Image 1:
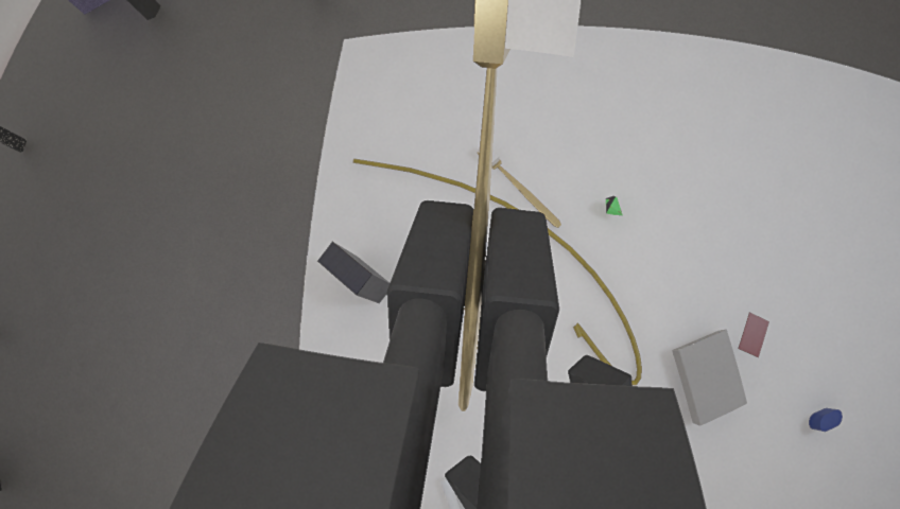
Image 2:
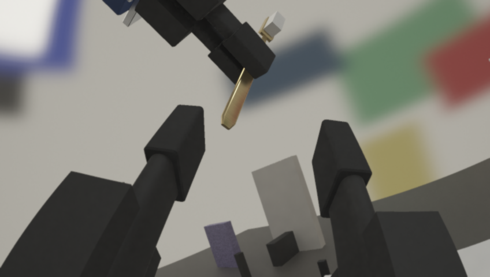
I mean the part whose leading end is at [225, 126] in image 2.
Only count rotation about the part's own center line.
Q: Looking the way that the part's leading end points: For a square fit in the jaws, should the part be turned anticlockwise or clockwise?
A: Anticlockwise
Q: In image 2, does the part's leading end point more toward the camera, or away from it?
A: Toward
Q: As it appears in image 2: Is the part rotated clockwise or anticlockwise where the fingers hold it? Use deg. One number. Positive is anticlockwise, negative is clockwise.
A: 5
